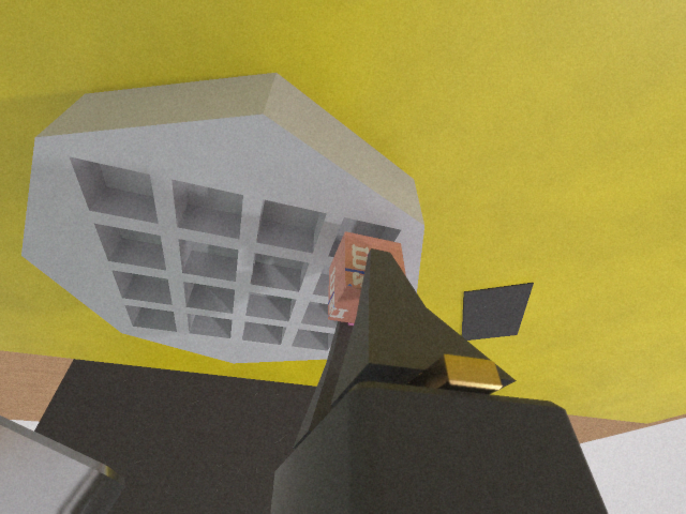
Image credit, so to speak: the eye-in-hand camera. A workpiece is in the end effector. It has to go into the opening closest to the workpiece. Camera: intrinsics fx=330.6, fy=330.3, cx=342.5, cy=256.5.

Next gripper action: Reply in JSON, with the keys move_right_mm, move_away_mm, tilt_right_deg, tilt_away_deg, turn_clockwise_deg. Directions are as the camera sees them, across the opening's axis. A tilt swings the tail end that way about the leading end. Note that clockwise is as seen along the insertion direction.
{"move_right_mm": 0.1, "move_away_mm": -0.1, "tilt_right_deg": 0, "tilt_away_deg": 0, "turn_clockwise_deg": 0}
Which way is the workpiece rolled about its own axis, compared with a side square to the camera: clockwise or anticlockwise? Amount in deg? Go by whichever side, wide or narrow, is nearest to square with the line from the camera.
clockwise, 21 degrees
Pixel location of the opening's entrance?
(363, 243)
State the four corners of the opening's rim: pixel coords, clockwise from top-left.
(344, 217), (401, 229), (379, 266), (328, 256)
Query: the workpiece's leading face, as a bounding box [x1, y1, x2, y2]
[330, 231, 399, 275]
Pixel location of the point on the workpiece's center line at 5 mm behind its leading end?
(364, 263)
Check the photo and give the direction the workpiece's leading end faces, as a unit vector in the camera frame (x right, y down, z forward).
[0.00, -0.76, 0.65]
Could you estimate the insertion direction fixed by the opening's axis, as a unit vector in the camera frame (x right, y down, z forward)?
[0.00, -0.76, 0.65]
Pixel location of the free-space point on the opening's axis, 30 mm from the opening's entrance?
(366, 295)
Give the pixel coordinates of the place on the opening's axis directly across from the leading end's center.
(363, 255)
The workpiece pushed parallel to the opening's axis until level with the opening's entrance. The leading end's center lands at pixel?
(362, 243)
